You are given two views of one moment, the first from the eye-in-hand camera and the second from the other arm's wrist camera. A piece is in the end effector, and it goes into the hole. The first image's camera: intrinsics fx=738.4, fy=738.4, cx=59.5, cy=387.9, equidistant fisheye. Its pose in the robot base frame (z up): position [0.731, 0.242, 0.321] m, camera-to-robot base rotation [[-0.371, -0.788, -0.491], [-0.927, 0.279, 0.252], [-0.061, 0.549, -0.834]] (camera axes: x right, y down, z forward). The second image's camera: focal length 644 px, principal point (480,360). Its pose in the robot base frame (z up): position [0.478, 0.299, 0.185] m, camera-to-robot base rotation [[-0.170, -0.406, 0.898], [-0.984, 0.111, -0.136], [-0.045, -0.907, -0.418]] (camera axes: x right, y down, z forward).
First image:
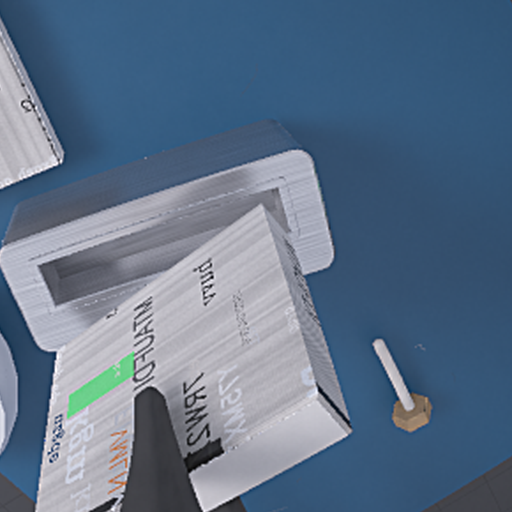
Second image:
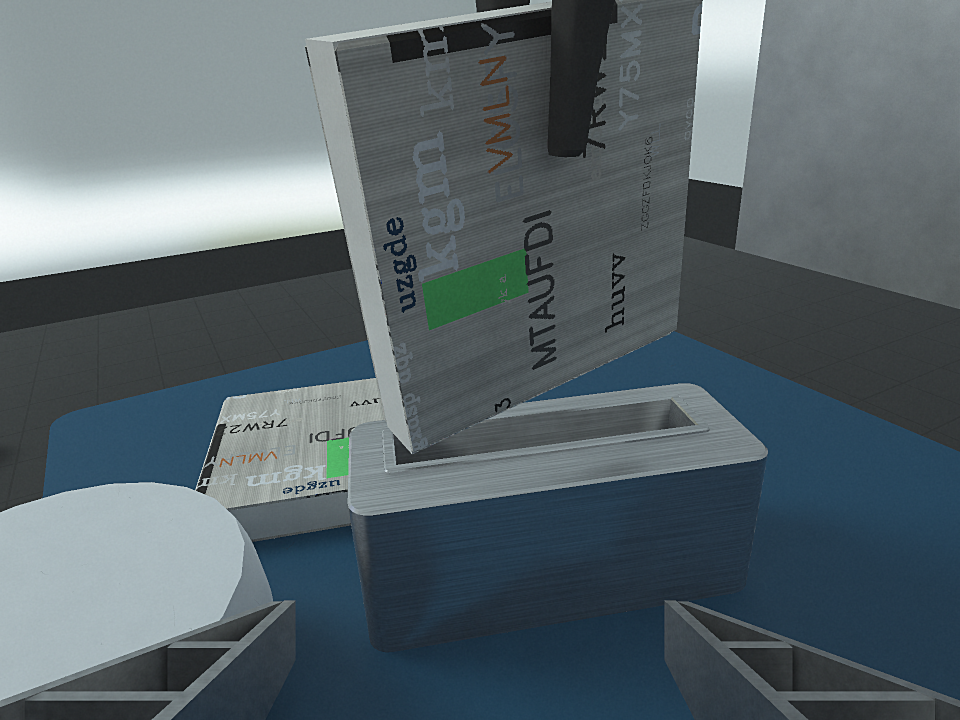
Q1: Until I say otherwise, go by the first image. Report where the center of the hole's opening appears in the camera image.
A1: (164,248)
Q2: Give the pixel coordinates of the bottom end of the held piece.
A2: (168,294)
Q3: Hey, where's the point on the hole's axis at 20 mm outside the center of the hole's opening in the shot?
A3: (168,272)
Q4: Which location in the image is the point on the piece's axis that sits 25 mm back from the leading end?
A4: (171,341)
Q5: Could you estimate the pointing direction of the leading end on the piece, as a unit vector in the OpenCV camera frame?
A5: [0.08, -0.66, 0.75]
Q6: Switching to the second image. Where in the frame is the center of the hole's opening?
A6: (543,428)
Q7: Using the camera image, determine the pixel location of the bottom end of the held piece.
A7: (541,376)
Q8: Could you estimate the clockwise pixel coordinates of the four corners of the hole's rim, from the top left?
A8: (392,432), (670,397), (696,424), (395,463)
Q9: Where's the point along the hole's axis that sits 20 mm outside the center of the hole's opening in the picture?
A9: (543,366)
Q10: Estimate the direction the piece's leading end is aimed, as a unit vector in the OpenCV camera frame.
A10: [0.09, 0.84, 0.53]
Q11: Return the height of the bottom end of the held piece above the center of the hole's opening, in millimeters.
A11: 21
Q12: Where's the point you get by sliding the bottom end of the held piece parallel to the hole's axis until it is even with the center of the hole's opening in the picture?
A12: (541,442)
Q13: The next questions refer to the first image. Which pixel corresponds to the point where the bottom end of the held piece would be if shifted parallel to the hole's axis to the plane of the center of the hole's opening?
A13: (164,268)
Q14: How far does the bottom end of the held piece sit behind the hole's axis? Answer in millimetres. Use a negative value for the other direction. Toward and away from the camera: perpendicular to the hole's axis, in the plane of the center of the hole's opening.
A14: 7
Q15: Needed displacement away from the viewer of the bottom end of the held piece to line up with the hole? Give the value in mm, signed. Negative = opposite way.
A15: -7
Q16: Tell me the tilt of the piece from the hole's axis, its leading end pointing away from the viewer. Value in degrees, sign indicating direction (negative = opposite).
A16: -7
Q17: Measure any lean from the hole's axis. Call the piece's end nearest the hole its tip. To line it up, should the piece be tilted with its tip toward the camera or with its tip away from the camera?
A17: Tilt it 7° with its tip away from the camera.
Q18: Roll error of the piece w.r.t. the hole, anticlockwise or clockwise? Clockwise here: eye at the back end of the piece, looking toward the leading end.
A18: Anticlockwise
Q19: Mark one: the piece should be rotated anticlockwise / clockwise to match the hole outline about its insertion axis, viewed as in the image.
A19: clockwise
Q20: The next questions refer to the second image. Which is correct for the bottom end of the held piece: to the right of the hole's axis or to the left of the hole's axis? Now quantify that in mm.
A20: 0 mm
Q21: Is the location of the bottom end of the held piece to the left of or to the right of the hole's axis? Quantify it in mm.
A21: 0 mm
